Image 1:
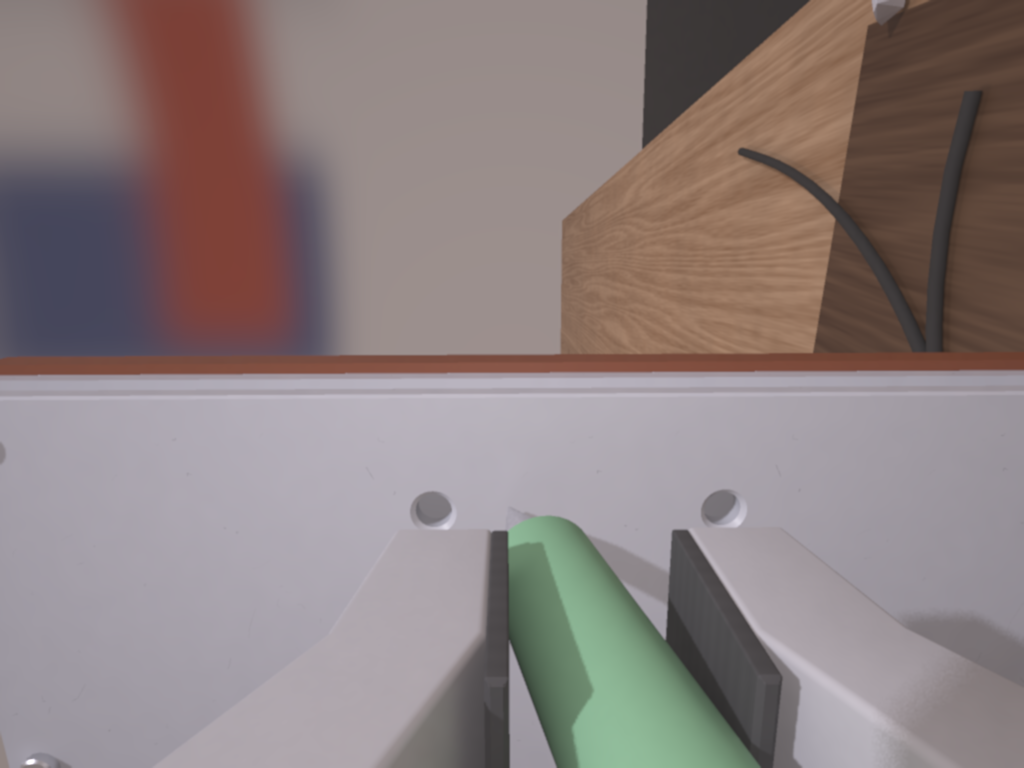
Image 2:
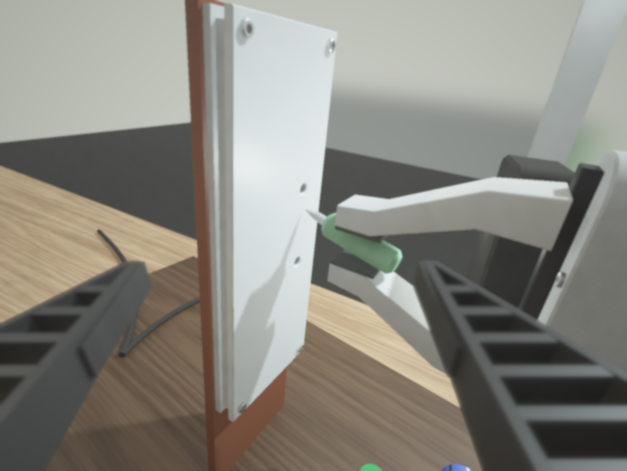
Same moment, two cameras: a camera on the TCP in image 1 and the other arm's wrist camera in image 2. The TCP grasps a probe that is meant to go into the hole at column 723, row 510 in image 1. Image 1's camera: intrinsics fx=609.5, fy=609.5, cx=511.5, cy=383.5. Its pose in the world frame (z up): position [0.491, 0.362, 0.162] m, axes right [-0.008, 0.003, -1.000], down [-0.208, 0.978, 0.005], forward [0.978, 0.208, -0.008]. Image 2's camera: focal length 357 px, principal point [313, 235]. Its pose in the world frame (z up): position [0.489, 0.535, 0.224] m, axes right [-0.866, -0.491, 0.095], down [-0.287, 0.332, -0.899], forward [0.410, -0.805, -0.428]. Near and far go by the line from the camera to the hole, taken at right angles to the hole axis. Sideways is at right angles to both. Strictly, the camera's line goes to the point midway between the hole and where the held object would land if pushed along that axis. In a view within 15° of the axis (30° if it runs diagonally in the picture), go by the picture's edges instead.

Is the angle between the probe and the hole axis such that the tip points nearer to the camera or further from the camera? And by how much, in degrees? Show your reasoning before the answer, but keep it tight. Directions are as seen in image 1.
Tip at [509, 508]
30 mm back along its center line: [592, 659]
If it were straight, that would be at [510, 666]
The difference has a component of 27.0 px further from the camera
At about 10.17 px/mm, that's 27.0 / 10.17 = 2.7 mm
Its tail end leans asin(2.7 / 30) = 5° that way, so its tip points nearer to the camera
So: Nearer, 5 deg
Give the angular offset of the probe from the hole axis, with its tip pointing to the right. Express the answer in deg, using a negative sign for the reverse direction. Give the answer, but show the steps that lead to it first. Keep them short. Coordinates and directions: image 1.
Tip at [509, 508]
30 mm back along its center line: [592, 659]
If it were straight, that would be at [510, 666]
The difference has a component of 74.9 px to the right
At about 11.56 px/mm, that's 74.9 / 11.56 = 6.5 mm
Its tail end leans asin(6.5 / 30) = 13° that way, so its tip points to the left
So: -13
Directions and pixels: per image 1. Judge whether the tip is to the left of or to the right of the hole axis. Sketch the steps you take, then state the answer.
Tip at [509, 508], hole at [723, 510]
Gap along the axis ≈ 1.3 mm
Pushed straight in, it lands at [509, 504]
Its miss has a component of 197.3 px to the left
Scale that way ≈ 7.44 px/mm
Offset = 197.3 / 7.44 = 26.5 mm
So: Left
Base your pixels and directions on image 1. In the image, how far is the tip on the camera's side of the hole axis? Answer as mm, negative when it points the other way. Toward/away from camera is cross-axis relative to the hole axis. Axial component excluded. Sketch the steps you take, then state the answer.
Image 1: tip at [509, 508], hole at [723, 510]
Image 2: tip at [305, 209], hole at [297, 262]
Let g be the gap along the axis, d the offset away from image 1's camera, and s the offset to the right in image 1
s ≈ -26.5 mm
In image 1 it looks -15.3 mm out along the axis: 0.53 g + 0.81 d + 0.24 s = -15.3
In image 2 it looks -5.8 mm out along the axis: 0.89 g - 0.26 d + 0.38 s = -5.8
Solving: g = 1.3 mm, d = -11.9 mm
So: 11.9
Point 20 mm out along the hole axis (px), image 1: [790, 597]
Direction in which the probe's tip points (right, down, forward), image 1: [-0.24, -0.24, 0.94]
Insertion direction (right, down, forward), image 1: [-0.01, -0.25, 0.97]
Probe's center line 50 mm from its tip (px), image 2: [396, 264]
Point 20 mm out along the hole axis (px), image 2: [331, 275]
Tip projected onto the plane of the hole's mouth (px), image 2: [303, 208]
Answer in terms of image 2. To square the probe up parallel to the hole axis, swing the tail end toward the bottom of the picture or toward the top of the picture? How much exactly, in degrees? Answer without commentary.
Up, 12 deg
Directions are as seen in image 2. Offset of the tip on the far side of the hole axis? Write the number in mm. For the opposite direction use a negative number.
-13.3
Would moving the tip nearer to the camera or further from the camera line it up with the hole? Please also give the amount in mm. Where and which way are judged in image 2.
Further, 13.3 mm
